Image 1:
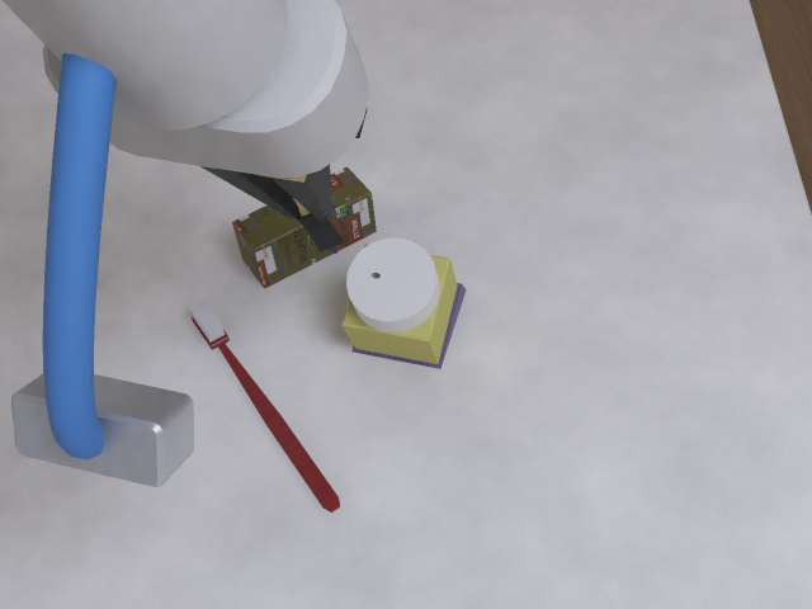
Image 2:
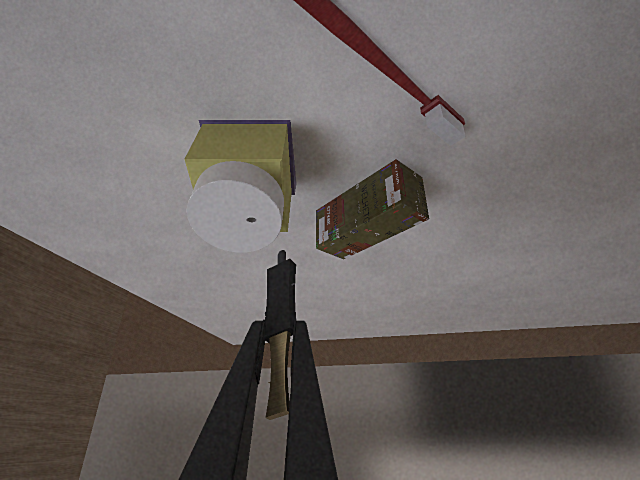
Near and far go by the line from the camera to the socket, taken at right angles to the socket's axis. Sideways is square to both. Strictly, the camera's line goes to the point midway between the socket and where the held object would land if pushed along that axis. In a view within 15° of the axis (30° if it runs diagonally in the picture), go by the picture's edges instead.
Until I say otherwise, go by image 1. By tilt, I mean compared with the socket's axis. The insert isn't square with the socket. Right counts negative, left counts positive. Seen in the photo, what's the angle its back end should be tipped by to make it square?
-3°
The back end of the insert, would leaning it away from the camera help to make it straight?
No
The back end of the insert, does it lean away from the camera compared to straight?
Yes
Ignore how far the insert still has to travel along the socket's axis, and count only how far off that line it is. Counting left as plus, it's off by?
12.5 mm
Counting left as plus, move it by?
-12.5 mm
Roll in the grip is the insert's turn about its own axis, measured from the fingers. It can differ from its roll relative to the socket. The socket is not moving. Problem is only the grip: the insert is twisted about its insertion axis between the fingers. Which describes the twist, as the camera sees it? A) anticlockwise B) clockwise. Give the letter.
A
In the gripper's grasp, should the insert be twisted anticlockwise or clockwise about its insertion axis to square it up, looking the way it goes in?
Clockwise
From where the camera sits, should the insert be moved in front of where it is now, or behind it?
in front
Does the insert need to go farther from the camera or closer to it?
Closer to the camera, by 10.2 mm.
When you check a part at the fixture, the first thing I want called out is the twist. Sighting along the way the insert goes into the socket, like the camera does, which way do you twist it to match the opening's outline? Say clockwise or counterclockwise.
clockwise
